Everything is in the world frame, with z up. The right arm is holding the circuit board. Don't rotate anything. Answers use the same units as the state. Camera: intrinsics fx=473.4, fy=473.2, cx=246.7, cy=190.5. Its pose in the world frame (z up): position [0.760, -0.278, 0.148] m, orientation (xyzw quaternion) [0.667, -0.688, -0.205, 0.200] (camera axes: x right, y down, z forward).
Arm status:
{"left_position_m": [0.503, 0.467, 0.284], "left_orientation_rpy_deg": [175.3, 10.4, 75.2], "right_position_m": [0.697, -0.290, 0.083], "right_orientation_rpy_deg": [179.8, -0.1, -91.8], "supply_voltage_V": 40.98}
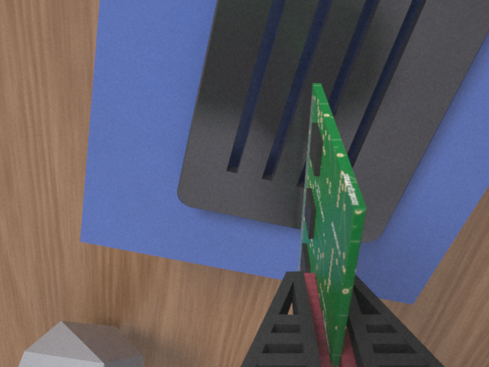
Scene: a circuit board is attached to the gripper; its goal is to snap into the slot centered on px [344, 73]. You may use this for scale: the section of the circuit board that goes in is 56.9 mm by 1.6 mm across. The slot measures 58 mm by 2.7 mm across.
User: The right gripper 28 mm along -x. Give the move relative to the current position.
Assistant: [-0.028, 0.000, 0.000]
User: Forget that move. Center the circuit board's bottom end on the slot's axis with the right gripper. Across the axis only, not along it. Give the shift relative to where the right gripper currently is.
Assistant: [0.027, -0.008, 0.000]
